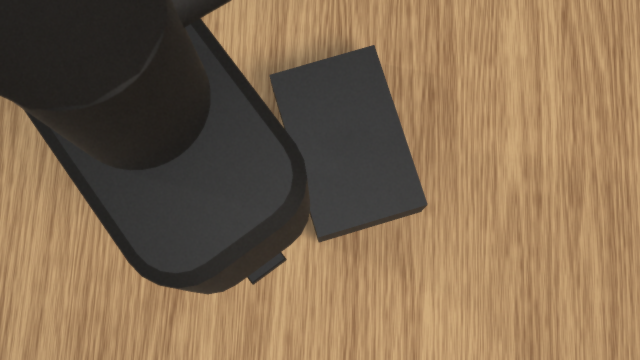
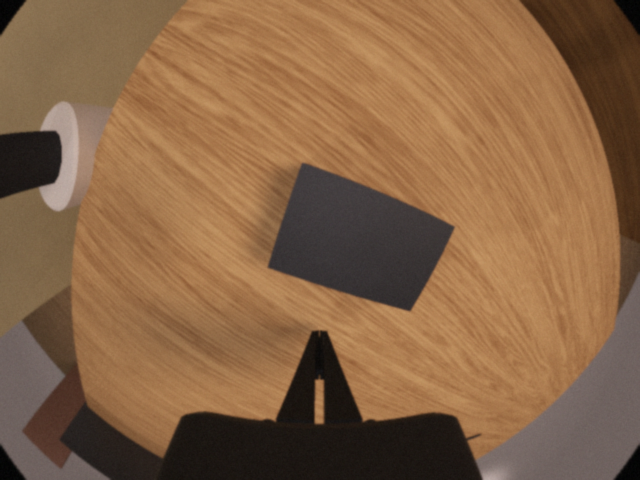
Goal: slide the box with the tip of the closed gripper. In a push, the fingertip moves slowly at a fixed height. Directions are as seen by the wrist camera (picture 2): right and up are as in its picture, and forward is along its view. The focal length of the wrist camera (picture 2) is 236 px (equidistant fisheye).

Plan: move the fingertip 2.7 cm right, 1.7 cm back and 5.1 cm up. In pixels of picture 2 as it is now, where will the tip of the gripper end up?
(369, 256)

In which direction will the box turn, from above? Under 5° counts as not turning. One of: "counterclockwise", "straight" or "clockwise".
counterclockwise

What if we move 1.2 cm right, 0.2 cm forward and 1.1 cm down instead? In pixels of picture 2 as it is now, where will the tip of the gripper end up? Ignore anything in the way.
(338, 347)

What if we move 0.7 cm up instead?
(319, 324)

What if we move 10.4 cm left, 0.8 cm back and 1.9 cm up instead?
(165, 300)

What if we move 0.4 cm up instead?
(319, 329)

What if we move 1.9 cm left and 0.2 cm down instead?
(289, 336)

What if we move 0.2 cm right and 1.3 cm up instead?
(322, 315)
